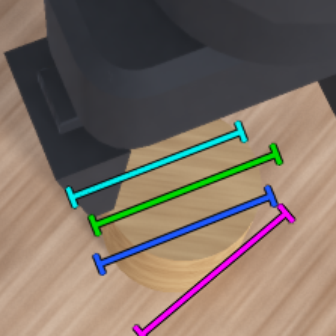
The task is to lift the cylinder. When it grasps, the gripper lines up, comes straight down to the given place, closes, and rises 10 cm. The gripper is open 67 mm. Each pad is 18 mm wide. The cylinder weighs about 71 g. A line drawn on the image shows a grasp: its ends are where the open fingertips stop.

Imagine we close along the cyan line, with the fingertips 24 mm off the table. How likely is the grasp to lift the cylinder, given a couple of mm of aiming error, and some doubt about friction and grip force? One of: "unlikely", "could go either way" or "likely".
likely
